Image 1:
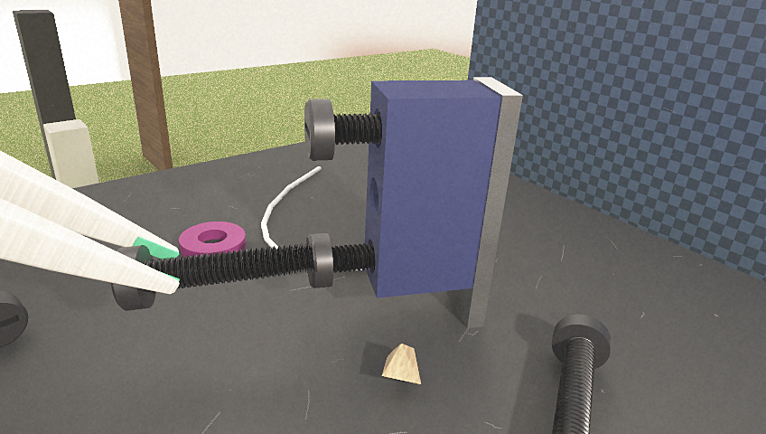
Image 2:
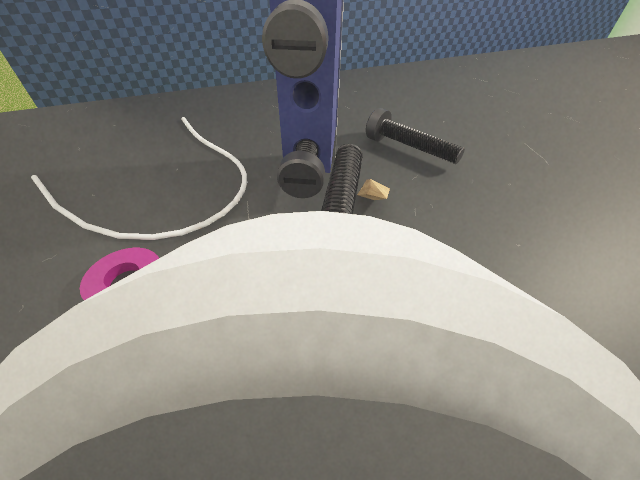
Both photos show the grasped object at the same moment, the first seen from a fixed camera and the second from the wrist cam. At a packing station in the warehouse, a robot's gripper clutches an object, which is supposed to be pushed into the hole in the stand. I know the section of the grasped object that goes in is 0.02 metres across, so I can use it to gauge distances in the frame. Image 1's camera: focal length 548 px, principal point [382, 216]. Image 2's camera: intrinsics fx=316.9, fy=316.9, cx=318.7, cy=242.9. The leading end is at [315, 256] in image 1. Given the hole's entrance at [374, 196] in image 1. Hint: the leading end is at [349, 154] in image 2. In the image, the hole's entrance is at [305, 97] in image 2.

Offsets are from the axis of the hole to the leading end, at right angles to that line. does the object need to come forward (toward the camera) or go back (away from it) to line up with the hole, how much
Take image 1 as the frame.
back, 23.1 mm
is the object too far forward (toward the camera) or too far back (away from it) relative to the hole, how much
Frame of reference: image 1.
too far forward, 23.1 mm
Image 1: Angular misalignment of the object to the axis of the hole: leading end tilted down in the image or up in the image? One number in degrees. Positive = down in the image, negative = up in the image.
-2
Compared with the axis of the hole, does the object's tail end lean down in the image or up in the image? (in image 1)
down
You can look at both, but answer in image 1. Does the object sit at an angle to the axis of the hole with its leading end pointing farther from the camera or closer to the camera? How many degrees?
8° closer
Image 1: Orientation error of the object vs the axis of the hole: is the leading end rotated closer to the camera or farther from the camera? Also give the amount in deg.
8° closer
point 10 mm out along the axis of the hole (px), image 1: [359, 196]
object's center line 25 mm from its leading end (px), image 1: [275, 261]
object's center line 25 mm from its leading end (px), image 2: [344, 177]
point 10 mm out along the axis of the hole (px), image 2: [303, 102]
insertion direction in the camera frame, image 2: [0.10, -0.73, 0.68]
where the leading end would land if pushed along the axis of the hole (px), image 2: [351, 125]
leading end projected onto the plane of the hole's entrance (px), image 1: [385, 250]
